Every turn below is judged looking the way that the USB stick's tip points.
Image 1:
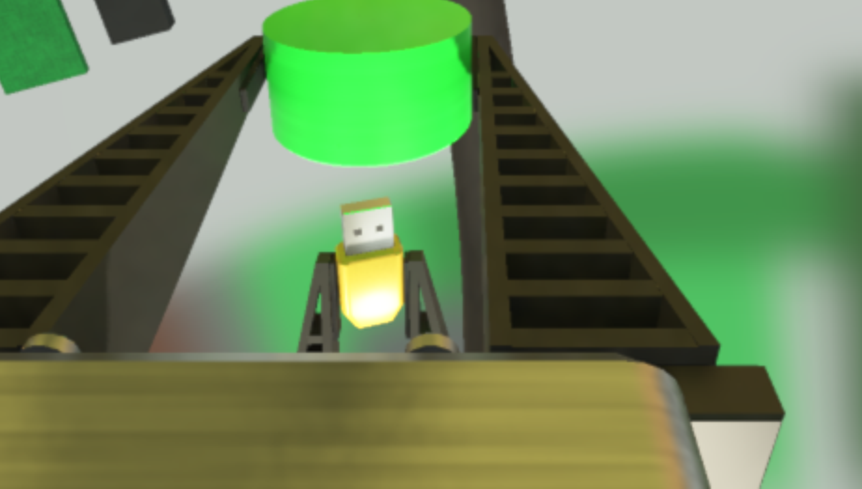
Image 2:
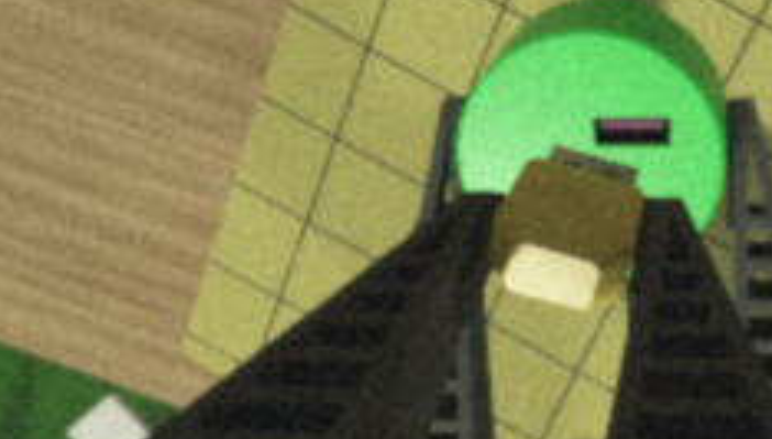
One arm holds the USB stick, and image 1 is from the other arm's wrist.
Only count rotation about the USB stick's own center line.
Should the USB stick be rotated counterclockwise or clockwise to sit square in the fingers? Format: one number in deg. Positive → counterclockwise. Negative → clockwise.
15

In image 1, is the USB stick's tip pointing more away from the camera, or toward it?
toward

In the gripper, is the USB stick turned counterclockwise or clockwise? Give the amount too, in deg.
clockwise, 15°
